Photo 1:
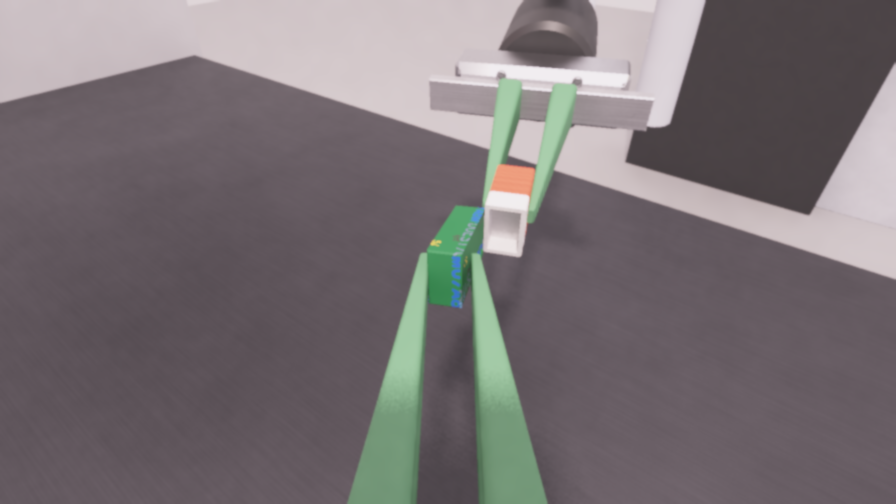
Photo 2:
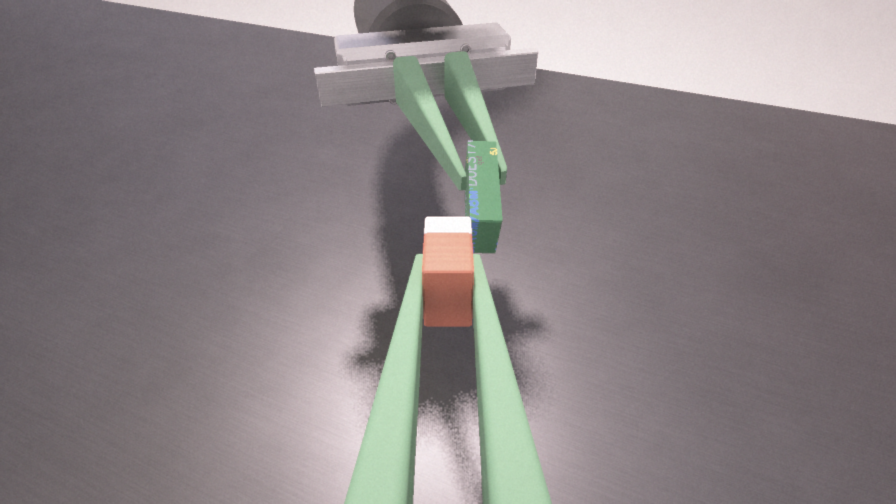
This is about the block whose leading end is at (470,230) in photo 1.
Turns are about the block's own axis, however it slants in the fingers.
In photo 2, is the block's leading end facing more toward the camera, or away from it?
toward
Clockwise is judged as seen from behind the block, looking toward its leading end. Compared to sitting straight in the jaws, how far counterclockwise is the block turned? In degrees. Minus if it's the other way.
0
